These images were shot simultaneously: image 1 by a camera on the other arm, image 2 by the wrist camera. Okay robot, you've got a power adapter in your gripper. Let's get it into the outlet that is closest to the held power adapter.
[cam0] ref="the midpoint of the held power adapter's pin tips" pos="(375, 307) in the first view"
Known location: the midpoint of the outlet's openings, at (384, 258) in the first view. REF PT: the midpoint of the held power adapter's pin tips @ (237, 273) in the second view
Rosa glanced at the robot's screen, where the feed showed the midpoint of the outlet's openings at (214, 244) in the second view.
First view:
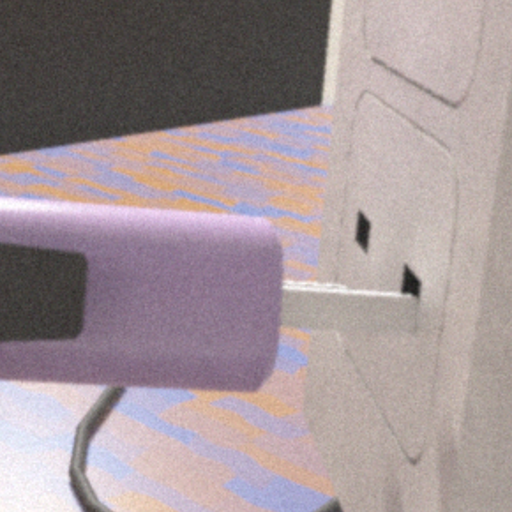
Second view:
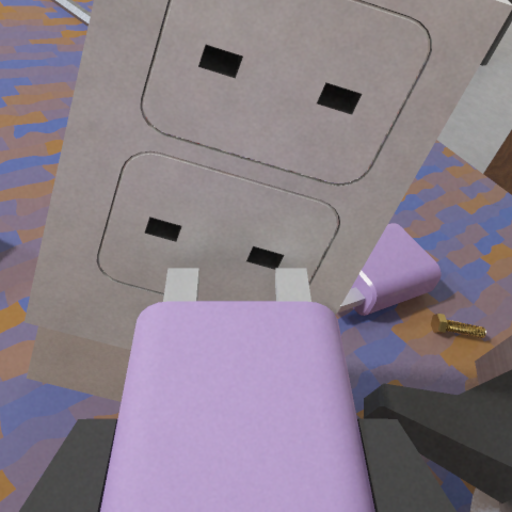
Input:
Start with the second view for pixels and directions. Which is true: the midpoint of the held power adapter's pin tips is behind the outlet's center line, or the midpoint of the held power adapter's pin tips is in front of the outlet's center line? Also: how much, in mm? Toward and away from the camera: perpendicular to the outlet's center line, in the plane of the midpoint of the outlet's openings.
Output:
5.3 mm behind
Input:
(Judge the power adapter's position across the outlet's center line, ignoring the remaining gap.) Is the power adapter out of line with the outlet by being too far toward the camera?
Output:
No
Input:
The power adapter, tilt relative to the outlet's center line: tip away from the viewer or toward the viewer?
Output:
Away
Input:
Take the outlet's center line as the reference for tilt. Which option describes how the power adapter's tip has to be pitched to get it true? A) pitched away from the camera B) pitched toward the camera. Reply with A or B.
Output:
B
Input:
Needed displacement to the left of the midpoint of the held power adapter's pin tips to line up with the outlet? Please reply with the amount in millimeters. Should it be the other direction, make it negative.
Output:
5.2
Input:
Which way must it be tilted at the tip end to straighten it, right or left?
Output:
right
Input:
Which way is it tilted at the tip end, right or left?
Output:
left
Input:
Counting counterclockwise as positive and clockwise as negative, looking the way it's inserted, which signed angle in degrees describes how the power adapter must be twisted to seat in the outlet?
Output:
-18°
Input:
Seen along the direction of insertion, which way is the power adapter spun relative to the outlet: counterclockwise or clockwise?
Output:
It's spun counterclockwise.
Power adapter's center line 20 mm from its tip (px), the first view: (207, 296)
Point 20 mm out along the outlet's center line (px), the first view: (222, 253)
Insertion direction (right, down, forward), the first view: [0.99, 0.04, 0.13]
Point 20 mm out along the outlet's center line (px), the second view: (205, 321)
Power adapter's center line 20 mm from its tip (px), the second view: (237, 352)
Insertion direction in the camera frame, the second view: [0.05, -0.48, 0.88]
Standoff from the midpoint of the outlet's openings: 2.4 mm
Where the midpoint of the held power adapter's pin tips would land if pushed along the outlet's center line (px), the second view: (237, 265)
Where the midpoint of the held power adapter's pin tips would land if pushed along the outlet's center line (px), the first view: (395, 308)
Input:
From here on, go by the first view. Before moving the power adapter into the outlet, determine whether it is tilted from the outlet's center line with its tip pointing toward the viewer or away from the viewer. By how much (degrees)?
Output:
3° away
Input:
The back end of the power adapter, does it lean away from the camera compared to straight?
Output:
No
